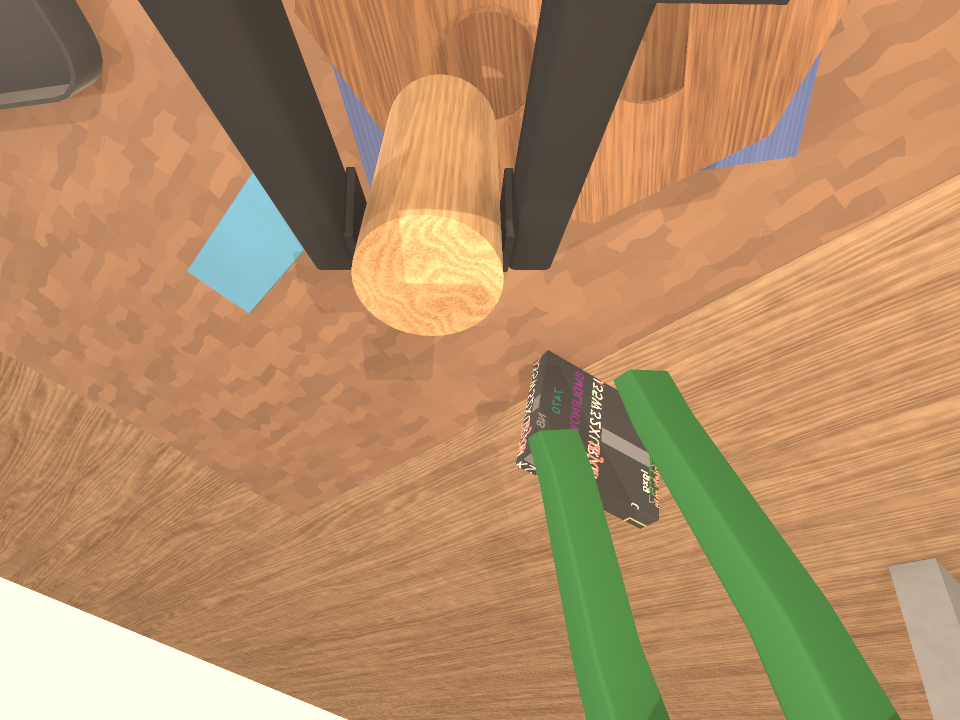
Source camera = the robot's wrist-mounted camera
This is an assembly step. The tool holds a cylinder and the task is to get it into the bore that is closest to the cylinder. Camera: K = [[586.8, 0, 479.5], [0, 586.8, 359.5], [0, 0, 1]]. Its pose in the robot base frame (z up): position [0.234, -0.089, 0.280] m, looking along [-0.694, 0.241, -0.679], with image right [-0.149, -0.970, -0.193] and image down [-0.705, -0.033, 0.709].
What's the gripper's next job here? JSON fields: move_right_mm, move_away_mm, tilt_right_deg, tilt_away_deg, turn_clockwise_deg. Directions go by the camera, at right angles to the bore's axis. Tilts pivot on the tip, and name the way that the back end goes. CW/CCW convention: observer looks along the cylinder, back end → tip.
{"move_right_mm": 13.3, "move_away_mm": -7.0, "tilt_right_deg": 1, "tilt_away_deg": -1, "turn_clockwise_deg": 0}
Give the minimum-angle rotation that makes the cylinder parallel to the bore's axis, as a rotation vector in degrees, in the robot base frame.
[2, 1, 0]
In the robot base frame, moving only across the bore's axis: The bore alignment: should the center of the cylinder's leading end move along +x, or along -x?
+x
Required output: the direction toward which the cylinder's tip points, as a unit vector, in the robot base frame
[0.02, 0.19, -0.98]
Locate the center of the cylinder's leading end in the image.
x=442, y=130
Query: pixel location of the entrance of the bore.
x=488, y=70
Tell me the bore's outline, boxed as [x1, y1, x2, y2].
[437, 12, 539, 121]
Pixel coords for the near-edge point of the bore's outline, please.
x=488, y=12
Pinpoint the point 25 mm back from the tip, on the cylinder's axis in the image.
x=437, y=176
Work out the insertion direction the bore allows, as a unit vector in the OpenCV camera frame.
[-0.03, -0.70, 0.72]
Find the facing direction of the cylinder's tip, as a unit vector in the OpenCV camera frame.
[0.00, -0.72, 0.70]
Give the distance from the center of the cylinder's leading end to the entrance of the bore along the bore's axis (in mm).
25
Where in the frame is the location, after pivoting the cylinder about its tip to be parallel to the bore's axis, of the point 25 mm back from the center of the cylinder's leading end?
x=440, y=174
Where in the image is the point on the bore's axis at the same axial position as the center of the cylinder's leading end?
x=491, y=103
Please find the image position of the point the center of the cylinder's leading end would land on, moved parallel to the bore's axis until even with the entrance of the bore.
x=444, y=96
